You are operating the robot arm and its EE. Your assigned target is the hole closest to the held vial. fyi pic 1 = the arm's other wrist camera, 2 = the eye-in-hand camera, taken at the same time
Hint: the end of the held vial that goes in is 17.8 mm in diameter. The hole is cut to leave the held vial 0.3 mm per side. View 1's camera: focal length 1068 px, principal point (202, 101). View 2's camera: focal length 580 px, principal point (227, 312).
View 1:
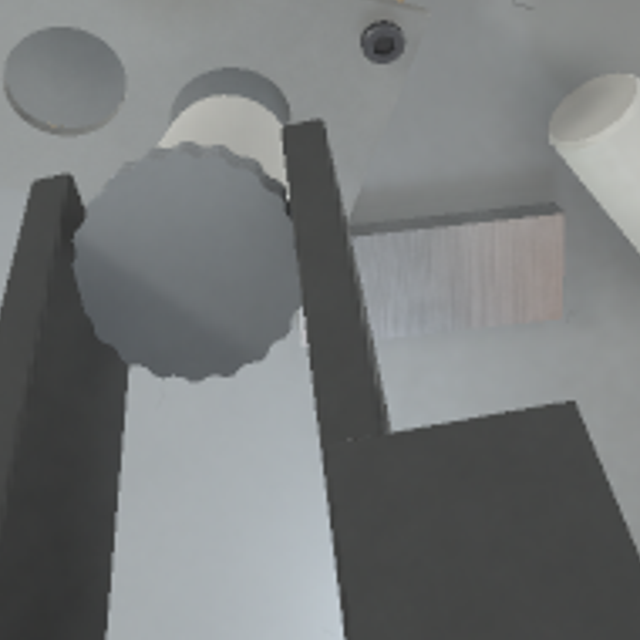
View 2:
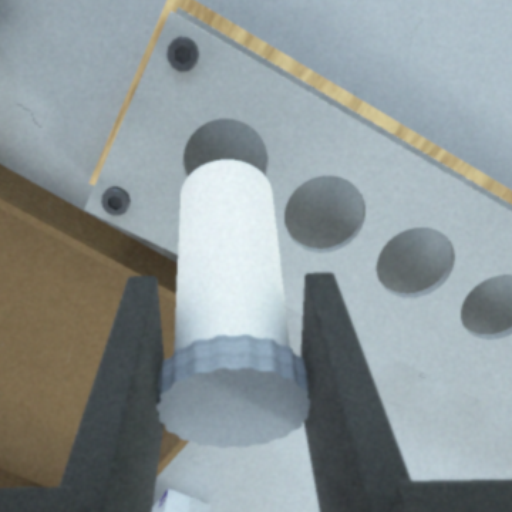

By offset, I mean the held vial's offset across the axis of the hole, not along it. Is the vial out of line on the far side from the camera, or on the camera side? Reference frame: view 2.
On the far side from the camera, 2.6 mm.
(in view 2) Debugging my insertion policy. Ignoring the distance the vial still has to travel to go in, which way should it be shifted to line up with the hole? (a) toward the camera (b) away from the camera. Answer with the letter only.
a
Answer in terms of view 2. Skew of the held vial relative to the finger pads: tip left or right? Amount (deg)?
Left, 1 deg
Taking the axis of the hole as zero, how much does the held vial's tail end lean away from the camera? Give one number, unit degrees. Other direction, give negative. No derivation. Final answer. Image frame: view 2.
20
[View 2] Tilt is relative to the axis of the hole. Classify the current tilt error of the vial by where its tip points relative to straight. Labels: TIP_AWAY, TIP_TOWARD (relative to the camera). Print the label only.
TIP_TOWARD
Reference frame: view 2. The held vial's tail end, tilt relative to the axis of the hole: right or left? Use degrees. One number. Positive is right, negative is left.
1
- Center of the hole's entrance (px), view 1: (230, 121)
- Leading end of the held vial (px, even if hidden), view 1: (227, 157)
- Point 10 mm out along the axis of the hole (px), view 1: (232, 157)
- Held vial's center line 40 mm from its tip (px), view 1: (197, 242)
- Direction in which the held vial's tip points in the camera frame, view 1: [0.10, -0.16, 0.98]
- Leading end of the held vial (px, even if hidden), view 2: (226, 195)
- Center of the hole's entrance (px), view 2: (225, 162)
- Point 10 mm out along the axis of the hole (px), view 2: (225, 175)
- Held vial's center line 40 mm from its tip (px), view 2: (232, 362)
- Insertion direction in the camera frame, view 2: [0.00, -0.49, 0.87]
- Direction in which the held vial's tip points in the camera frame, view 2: [-0.02, -0.77, 0.64]
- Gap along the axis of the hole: 14.1 mm
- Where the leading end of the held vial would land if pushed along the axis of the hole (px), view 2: (226, 174)
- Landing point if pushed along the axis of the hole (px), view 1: (225, 107)
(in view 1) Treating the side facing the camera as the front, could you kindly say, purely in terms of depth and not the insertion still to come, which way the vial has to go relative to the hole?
Toward the back
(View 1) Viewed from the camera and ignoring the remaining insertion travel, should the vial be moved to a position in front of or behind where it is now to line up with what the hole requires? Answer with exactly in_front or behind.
behind
